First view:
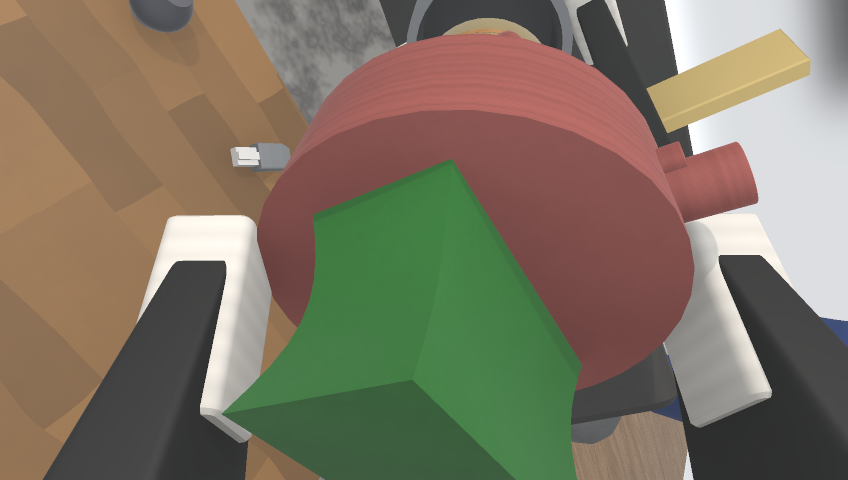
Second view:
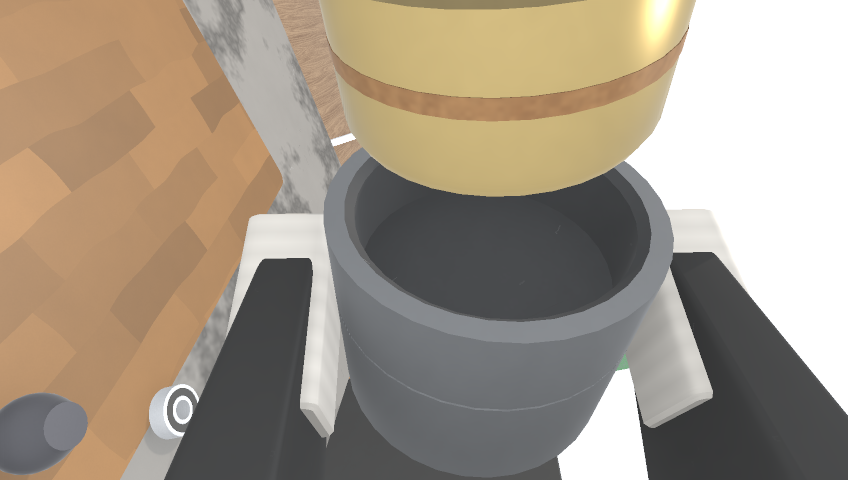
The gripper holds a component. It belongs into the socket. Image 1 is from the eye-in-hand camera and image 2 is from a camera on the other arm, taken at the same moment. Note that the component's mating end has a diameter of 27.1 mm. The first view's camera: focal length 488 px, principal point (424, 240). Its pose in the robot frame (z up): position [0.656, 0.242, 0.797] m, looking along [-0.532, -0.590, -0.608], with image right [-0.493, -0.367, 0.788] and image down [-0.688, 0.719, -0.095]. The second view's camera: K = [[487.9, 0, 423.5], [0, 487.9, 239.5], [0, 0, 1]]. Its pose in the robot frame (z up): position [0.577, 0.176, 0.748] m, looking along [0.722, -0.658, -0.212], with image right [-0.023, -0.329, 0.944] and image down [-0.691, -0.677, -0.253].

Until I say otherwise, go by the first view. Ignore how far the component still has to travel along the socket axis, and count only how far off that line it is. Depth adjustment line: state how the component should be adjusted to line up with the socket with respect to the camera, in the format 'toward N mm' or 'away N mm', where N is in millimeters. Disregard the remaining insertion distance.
toward 2 mm
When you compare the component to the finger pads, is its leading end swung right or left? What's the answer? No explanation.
right
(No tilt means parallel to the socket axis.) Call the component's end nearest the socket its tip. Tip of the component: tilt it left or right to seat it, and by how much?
Left by 4.7°
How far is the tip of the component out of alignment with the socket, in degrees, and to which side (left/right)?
4.7 degrees, right
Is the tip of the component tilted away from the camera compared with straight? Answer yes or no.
no
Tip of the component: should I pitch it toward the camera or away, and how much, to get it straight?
Away, 3.9°
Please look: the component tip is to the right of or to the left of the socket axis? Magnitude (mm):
left, 1 mm
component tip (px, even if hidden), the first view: (486, 81)
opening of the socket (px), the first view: (488, 51)
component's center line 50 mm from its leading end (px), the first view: (467, 251)
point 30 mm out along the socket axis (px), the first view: (492, 109)
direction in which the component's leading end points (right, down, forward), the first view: [0.14, -0.70, 0.70]
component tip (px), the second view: (496, 102)
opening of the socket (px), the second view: (494, 200)
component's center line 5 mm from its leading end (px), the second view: (498, 48)
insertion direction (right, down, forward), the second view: [-0.02, 0.72, 0.69]
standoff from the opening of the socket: 13 mm
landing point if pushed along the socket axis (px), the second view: (482, 209)
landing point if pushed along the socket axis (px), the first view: (484, 60)
